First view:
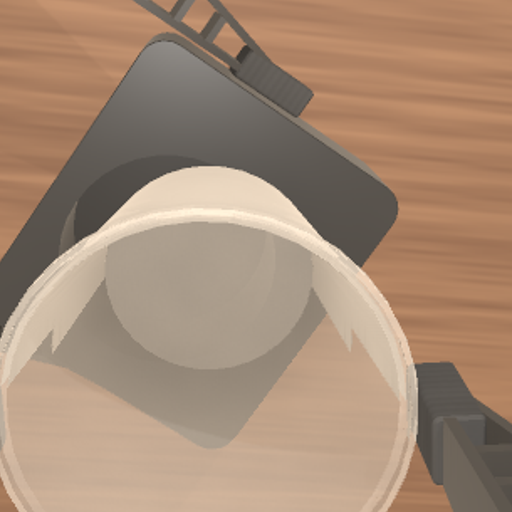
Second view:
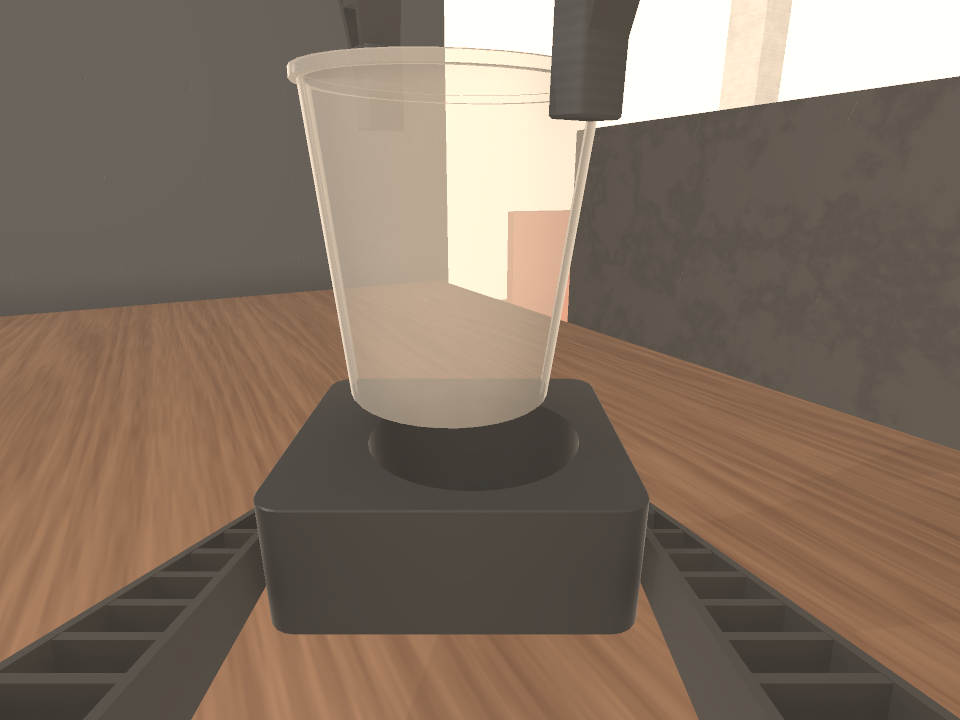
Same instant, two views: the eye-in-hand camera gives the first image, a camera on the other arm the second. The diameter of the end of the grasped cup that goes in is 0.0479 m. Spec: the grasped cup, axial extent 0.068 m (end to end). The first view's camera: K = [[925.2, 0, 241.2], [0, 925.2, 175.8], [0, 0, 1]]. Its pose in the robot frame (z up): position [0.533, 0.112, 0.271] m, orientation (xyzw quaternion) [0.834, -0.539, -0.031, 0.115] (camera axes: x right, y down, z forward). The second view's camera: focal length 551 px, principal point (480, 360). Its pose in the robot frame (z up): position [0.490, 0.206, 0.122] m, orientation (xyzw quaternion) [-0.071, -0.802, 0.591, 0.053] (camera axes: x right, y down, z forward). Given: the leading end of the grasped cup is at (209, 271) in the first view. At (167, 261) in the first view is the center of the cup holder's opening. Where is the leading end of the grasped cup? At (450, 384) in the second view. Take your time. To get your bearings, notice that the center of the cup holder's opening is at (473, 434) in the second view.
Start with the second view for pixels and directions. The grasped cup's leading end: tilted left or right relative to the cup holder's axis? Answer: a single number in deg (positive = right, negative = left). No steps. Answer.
-1

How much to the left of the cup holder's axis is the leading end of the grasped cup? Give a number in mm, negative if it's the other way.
+6

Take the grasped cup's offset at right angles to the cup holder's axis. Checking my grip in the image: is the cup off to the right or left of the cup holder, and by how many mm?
Left, 6 mm

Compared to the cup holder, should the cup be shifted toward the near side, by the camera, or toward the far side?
Toward the near side, 8 mm.

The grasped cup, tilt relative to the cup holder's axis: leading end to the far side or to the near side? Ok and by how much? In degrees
Far side, 1°

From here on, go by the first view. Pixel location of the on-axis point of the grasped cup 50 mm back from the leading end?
(205, 365)

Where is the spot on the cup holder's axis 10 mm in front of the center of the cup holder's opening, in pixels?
(166, 274)

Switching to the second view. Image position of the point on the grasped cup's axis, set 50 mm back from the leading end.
(451, 171)

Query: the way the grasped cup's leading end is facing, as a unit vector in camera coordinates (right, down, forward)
[-0.02, 0.94, 0.34]

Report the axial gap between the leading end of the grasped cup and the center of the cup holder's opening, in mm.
10 mm

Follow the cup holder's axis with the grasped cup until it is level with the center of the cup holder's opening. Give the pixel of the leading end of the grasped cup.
(450, 421)

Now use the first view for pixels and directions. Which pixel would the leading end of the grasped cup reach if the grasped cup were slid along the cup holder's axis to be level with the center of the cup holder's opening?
(208, 258)

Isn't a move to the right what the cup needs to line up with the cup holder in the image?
No

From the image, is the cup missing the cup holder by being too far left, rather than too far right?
No

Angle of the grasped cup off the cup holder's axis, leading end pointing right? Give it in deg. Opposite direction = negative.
+2

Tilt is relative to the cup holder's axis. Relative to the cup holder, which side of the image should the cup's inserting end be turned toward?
Left
